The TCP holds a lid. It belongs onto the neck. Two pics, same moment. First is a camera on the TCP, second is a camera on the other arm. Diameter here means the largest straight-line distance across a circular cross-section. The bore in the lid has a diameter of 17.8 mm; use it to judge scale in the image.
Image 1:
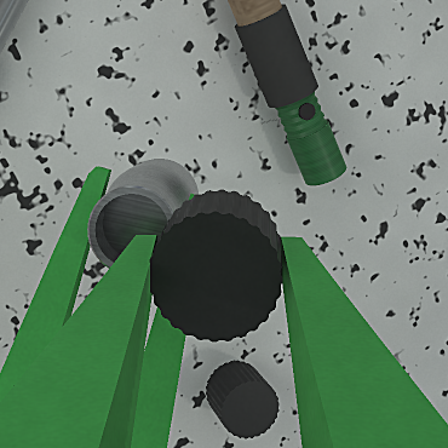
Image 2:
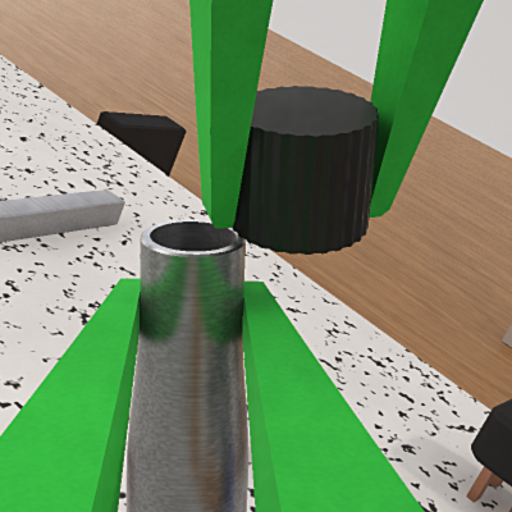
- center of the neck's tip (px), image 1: x=132, y=230
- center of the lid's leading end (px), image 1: x=221, y=248
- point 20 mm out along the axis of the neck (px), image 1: x=120, y=244
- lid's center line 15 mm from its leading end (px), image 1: x=216, y=270
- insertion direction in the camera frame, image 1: [0.05, -0.05, 1.00]
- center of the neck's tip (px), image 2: x=193, y=235
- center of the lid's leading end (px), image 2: x=298, y=221
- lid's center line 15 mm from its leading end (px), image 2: x=303, y=135
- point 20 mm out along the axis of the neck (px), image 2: x=196, y=114
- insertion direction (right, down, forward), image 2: [-0.02, 0.94, 0.34]
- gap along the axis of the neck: 2.2 mm
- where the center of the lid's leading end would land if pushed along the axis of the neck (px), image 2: x=297, y=234
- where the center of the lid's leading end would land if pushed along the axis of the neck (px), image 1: x=221, y=246

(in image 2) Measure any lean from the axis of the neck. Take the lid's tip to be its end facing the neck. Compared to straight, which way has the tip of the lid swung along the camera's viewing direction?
Away from the camera

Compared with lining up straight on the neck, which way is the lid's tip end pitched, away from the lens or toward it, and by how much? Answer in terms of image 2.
Away from the lens, 7.4°

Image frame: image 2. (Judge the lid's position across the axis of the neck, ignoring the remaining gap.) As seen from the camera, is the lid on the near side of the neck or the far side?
far

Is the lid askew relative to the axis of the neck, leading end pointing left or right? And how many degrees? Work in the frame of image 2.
right, 0.8 deg

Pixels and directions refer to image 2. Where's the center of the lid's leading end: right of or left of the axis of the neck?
right

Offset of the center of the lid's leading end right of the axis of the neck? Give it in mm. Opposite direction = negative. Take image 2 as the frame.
+16.8
